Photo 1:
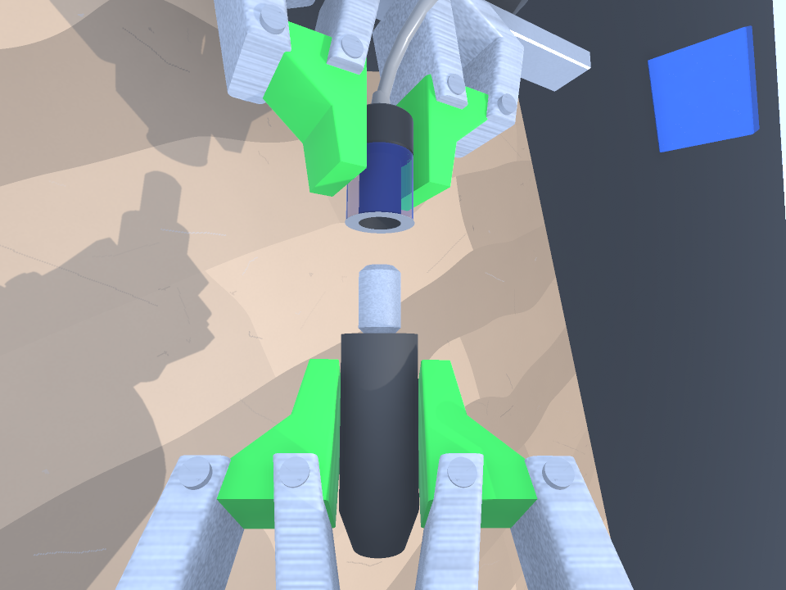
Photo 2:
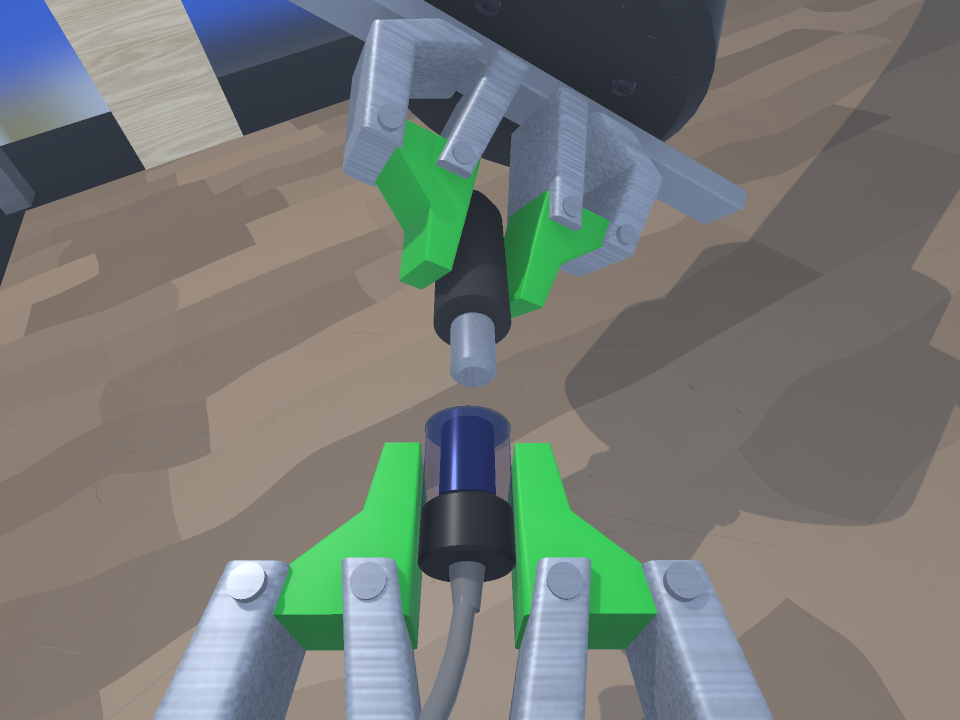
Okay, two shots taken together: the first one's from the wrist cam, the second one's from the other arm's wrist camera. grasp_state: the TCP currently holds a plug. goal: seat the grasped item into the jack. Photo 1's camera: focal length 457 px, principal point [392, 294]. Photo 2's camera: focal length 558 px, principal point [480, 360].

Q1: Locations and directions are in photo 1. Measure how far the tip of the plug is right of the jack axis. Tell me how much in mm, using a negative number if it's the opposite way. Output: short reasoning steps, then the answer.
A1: Tip at [379, 266], jack at [379, 223]
Gap along the axis ≈ 10.1 mm
Pushed straight in, it lands at [380, 219]
Its miss has a component of 0.3 px right
Scale that way ≈ 4.68 px/mm
Offset = 0.3 / 4.68 = 0.1 mm
Answer: 0.1
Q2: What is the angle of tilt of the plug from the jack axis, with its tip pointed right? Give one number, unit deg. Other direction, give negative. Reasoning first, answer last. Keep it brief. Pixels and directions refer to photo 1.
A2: Tip at [379, 266]
50 mm back along its center line: [379, 519]
If it were straight, that would be at [377, 522]
The difference has a component of 1.4 px right
At about 5.17 px/mm, that's 1.4 / 5.17 = 0.3 mm
Its back end leans asin(0.3 / 50) = 0° that way
Answer: 0
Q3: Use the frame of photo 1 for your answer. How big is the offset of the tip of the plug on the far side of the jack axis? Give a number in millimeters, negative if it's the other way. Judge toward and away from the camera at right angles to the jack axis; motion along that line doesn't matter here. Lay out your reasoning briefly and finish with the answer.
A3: Photo 1: tip at [379, 266], jack at [379, 223]
Photo 2: tip at [473, 377], jack at [467, 430]
Let g be the gap along the axis, d the offset away from photo 1's camera, and s the offset to the right in photo 1
s ≈ 0.1 mm
In photo 1 it looks 8.9 mm out along the axis: 0.95 g + 0.3 d = 8.9
In photo 2 it looks 9.6 mm out along the axis: 0.84 g - 0.48 d + 0.25 s = 9.6
Solving: g = 10.1 mm, d = -2.3 mm
Answer: -2.3
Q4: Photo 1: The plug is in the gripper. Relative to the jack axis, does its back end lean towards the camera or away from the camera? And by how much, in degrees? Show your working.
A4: Tip at [379, 266]
50 mm back along its center line: [379, 519]
If it were straight, that would be at [377, 522]
The difference has a component of 2.5 px away from the camera
At about 1.76 px/mm, that's 2.5 / 1.76 = 1.4 mm
Its back end leans asin(1.4 / 50) = 2° that way, so its tip points towards the camera
Answer: 2° away
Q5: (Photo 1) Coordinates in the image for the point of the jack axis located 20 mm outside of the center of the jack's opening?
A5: [379, 315]
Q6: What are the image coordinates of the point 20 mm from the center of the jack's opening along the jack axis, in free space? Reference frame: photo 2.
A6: [468, 344]
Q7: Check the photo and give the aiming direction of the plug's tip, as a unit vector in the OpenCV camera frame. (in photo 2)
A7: [0.03, 0.75, -0.66]
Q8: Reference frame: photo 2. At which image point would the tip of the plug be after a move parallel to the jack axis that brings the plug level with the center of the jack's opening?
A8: [473, 423]
